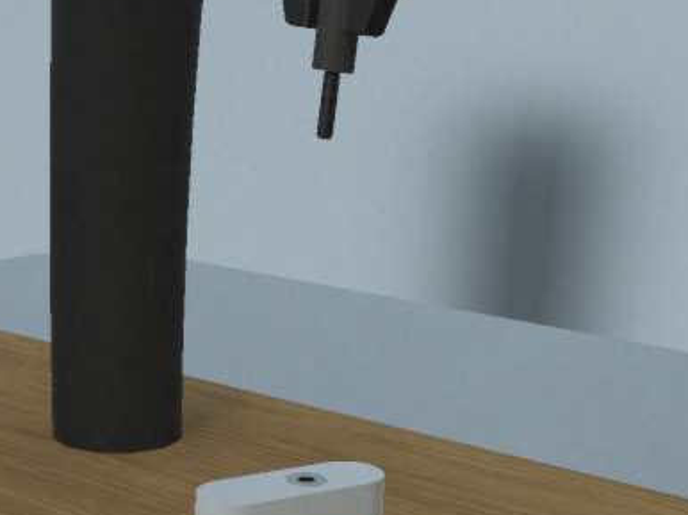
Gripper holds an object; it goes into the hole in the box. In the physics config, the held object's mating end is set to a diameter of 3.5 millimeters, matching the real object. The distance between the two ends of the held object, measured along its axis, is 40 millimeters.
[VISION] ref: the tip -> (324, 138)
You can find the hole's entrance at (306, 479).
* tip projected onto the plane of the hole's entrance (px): (309, 484)

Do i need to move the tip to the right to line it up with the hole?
no

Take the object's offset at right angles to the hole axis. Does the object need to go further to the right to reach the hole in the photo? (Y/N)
N
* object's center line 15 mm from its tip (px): (333, 66)
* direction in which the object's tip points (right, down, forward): [-0.13, 0.94, 0.31]

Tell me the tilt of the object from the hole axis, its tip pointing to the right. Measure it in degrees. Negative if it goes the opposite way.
-5

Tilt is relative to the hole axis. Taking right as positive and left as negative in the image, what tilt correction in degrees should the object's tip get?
5°
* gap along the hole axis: 79 mm

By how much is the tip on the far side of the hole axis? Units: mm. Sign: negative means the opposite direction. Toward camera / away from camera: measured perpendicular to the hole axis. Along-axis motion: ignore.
-3

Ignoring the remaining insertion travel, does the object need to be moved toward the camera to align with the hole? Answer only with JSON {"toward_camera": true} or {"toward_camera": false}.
{"toward_camera": false}
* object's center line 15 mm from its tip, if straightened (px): (327, 65)
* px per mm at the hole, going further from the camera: 1.4

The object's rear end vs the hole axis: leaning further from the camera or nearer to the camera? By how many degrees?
1 deg further
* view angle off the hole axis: 71 deg
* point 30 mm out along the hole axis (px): (311, 355)
